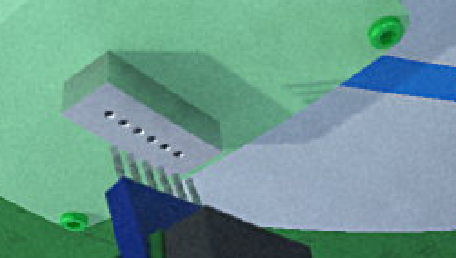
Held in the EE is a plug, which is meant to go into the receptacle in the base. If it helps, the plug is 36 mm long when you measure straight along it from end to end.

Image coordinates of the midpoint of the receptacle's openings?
[144, 135]
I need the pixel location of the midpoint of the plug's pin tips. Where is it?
[152, 165]
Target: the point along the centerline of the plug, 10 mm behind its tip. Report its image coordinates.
[167, 206]
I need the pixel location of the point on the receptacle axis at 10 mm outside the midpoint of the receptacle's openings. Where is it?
[145, 180]
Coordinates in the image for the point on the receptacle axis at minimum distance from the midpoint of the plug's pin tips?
[145, 163]
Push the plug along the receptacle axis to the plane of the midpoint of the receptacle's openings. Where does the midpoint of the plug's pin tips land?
[152, 137]
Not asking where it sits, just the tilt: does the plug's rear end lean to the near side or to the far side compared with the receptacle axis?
Near side
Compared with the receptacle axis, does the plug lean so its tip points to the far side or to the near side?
Far side
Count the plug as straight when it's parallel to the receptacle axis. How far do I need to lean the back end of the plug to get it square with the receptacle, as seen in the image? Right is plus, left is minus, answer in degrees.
-12°
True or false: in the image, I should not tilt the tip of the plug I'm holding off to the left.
True
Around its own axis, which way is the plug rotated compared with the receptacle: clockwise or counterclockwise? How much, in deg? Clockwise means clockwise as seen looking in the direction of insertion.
Counterclockwise, 4°
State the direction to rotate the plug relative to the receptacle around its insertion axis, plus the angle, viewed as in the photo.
clockwise, 4°
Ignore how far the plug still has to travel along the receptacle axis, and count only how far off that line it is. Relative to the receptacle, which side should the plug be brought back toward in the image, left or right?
Left
